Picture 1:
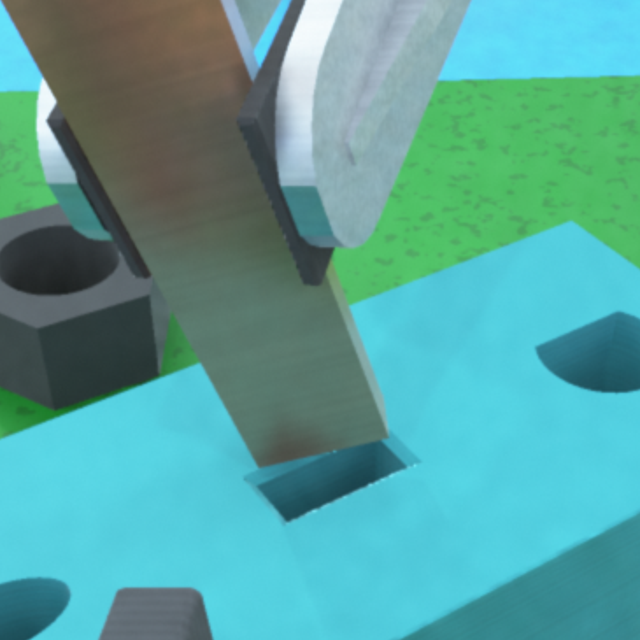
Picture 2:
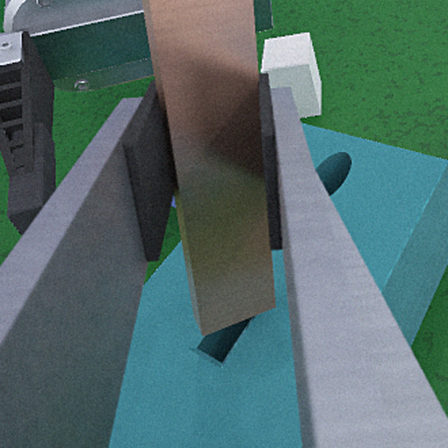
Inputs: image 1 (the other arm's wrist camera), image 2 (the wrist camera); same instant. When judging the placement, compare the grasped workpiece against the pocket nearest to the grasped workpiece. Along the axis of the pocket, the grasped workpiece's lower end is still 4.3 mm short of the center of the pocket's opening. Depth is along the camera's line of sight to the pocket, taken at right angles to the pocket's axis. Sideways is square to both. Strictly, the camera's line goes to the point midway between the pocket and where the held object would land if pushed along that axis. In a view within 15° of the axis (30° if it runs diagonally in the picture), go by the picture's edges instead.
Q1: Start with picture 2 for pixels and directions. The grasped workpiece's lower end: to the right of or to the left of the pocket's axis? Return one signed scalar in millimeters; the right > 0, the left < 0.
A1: 1.2
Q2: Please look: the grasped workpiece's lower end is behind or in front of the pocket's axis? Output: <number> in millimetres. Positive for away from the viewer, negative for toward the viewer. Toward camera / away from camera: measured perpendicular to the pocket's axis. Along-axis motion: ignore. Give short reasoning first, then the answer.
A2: Picture 2: tip at (235, 312), pocket at (231, 317)
Picture 1: tip at (321, 434), pocket at (332, 469)
Let g be the gap along the axis, d the offset away from picture 2's camera, and s the offset to the right in picture 2
s ≈ 1.2 mm
In picture 2 it looks 0.4 mm out along the axis: 0.56 g + 0.83 d - 0.01 s = 0.4
In picture 1 it looks 4.7 mm out along the axis: 0.72 g - 0.69 d - 0.08 s = 4.7
Solving: g = 4.3 mm, d = -2.4 mm
Answer: -2.4
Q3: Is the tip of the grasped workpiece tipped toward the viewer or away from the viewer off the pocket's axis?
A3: Toward
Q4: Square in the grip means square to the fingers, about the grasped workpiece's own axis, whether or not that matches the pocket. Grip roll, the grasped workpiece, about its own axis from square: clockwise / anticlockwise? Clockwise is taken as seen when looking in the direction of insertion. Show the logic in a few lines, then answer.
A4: Across its tip, its midline runs from (198, 326) to (270, 298)
Square in the fingers, that would run from (196, 316) to (273, 308)
So it's rolled about 22° anticlockwise
Answer: Anticlockwise
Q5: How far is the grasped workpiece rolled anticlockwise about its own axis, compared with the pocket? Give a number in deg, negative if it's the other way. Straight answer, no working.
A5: -29
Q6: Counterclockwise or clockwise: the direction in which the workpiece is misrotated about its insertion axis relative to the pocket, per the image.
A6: clockwise
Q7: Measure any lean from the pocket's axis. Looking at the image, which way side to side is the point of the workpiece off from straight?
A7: Left
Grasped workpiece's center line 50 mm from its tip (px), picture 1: (188, 143)
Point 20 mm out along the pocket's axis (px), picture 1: (333, 352)
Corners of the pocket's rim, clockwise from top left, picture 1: (255, 478), (375, 426), (408, 459), (286, 515)
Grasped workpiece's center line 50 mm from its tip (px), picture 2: (212, 117)
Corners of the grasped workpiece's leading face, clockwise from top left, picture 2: (193, 317), (264, 290), (276, 307), (202, 337)
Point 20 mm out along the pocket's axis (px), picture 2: (204, 270)
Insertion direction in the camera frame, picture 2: [0.21, 0.74, 0.64]
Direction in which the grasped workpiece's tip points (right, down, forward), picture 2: [0.04, 0.90, 0.43]
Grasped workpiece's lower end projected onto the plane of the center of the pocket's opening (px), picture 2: (240, 321)
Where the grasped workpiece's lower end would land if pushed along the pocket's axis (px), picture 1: (321, 457)
